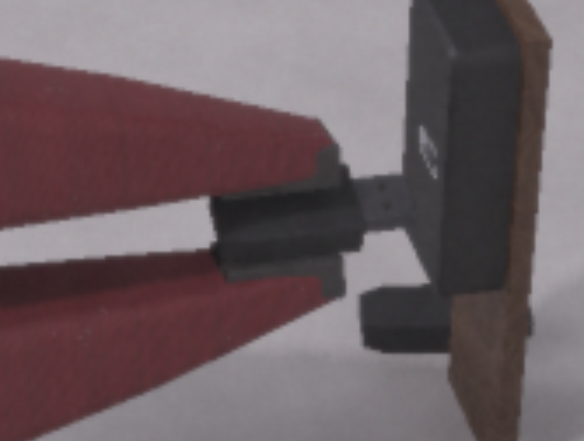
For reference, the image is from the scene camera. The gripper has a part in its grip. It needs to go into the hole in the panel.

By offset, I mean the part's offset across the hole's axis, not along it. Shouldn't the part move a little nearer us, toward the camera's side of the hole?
No
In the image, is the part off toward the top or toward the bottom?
Bottom
